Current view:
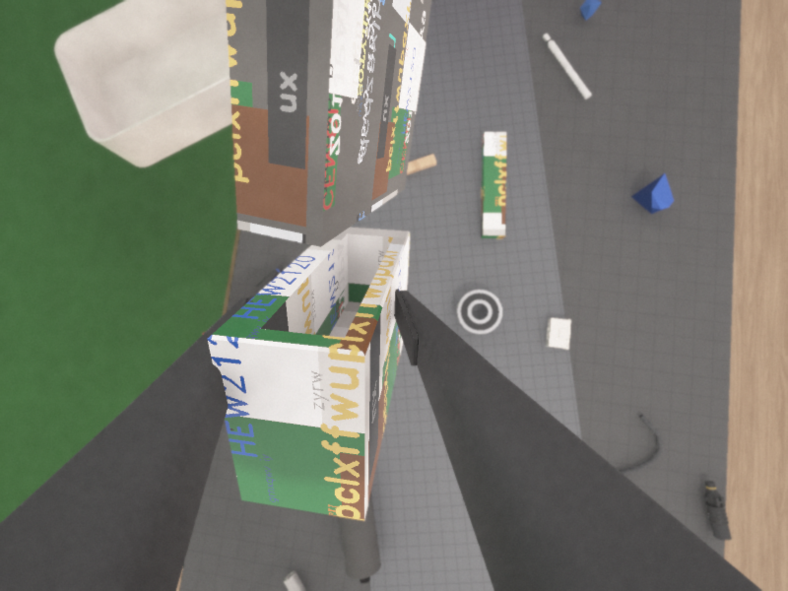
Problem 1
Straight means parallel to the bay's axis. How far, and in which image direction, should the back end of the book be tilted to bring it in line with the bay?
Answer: 5° to the left

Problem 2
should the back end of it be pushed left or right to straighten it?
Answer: left
